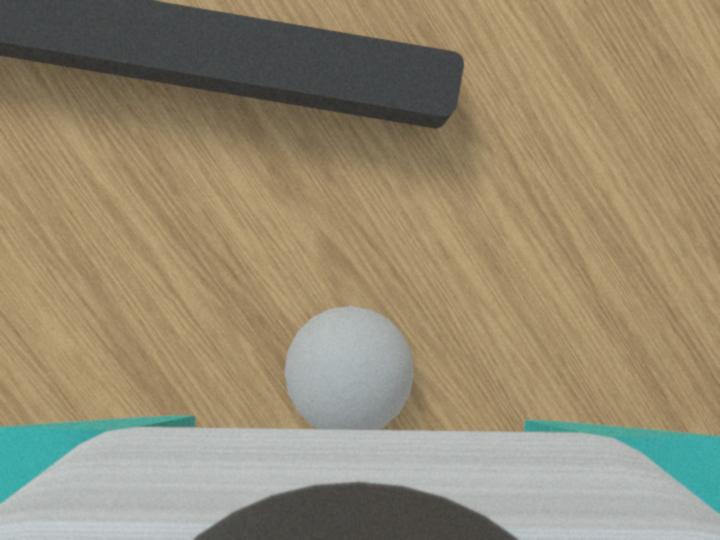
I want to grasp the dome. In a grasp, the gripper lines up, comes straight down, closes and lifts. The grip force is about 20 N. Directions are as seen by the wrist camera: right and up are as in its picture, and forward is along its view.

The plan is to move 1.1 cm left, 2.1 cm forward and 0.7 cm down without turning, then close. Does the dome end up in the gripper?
No

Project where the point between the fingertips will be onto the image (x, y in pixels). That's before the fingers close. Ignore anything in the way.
[330, 424]

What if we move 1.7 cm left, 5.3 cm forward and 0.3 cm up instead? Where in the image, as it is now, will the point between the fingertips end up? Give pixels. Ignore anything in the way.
[320, 375]

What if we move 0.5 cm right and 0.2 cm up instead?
[377, 420]

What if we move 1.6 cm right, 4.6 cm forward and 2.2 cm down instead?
[397, 440]
